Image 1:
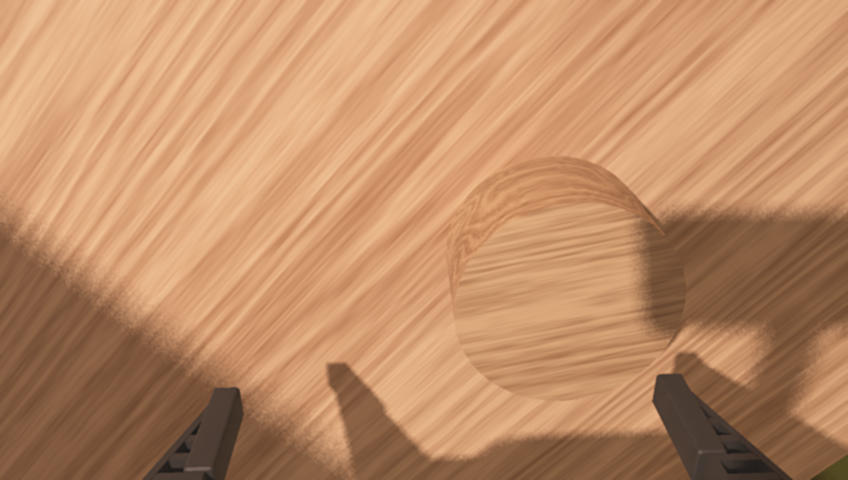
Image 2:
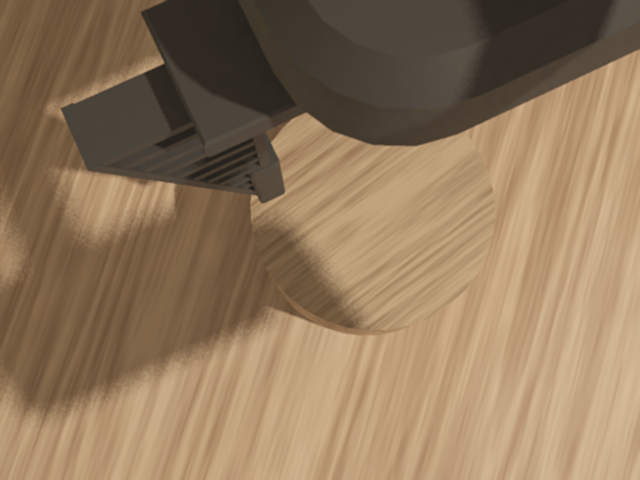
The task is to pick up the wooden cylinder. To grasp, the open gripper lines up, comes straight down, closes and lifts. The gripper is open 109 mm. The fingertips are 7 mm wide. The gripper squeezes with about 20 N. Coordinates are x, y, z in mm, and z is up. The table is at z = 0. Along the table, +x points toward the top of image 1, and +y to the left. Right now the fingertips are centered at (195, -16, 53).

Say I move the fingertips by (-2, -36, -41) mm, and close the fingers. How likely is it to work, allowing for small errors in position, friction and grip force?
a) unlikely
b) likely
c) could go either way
b

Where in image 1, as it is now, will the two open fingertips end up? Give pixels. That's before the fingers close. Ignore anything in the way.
(382, 319) and (720, 309)

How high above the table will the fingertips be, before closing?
12 mm

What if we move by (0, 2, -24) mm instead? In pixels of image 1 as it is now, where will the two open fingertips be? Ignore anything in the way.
(252, 348) and (622, 337)

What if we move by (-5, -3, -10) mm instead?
(261, 391) and (649, 378)

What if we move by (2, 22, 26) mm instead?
(119, 473) and (597, 457)
